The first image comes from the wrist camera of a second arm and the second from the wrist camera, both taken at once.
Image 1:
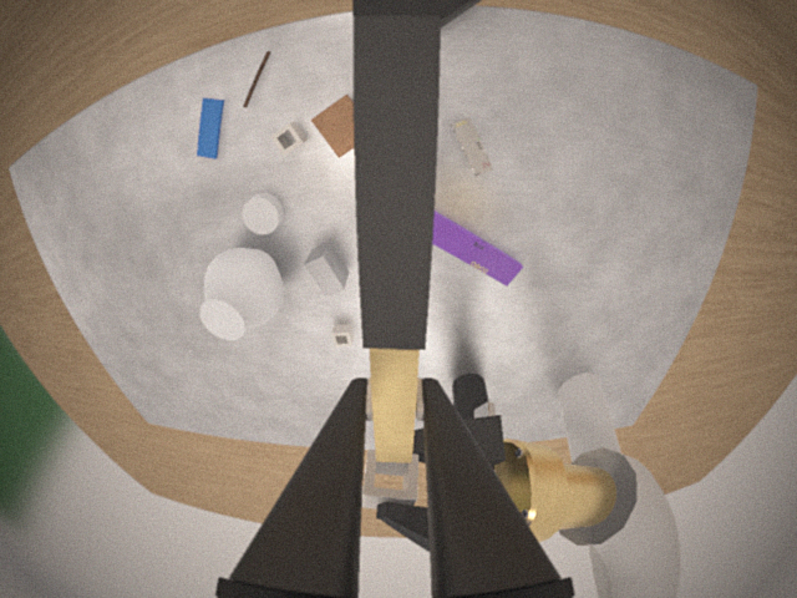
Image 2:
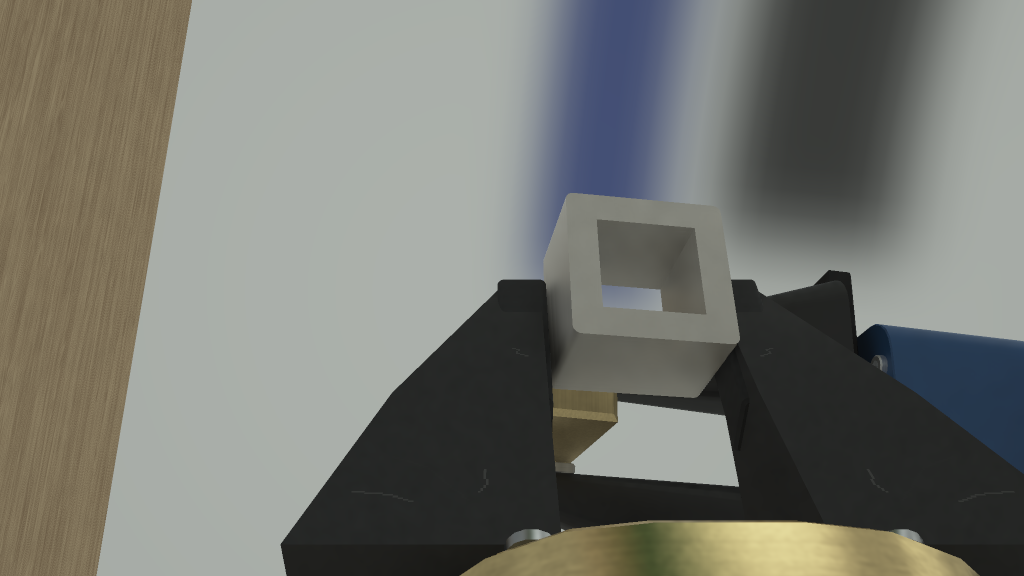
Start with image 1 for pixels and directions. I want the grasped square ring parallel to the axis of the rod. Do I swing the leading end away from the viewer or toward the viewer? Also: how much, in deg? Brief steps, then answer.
Leading end at [391, 474]
10 mm back along its center line: [389, 482]
If it were straight, that would be at [392, 483]
The difference has a component of 1.4 px away from the viewer
At about 1.77 px/mm, that's 1.4 / 1.77 = 0.8 mm
Its rear end leans asin(0.8 / 10) = 5° that way, so its leading end points toward the viewer
Answer: away, 5°
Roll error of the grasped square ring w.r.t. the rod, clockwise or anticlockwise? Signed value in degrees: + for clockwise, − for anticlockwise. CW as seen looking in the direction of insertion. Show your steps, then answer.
Across its leading end, its midline runs from [365, 471] to [418, 476]
Matched to the rod, that would run from [365, 471] to [418, 476]
So it's rolled about 0°
Answer: 0
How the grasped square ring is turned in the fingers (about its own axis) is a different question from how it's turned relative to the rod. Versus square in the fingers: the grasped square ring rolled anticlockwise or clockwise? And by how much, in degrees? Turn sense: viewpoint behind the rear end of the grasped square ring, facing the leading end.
anticlockwise, 1°
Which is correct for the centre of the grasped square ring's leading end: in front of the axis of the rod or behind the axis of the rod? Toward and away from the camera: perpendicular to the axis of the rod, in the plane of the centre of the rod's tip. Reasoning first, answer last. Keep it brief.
Image 1: leading end at [391, 474], rod at [394, 449]
Image 2: leading end at [619, 326], rod at [583, 380]
Let g be the gap along the axis, d the offset away from image 1's camera, and s the offset to the right in image 1
s ≈ -1.1 mm
In image 1 it looks 11.6 mm out along the axis: 0.55 g - 0.84 d - 0.01 s = 11.6
In image 2 it looks -1.7 mm across the axis (right is positive): -0.79 d + 0.62 s = -1.7
Solving: g = 23.0 mm, d = 1.3 mm
Answer: behind
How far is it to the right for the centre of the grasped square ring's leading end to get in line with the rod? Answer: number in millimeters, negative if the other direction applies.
+1.1
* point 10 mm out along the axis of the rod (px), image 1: [394, 462]
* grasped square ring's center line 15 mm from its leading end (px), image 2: [645, 275]
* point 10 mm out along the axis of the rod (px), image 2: [600, 361]
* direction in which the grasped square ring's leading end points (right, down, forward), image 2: [-0.16, 0.52, 0.84]
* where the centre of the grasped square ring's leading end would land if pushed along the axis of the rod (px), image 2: [576, 373]
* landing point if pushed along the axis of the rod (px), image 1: [391, 447]
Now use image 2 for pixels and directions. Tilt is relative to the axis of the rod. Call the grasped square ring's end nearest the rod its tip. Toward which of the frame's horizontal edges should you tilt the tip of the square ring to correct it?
Toward the top edge
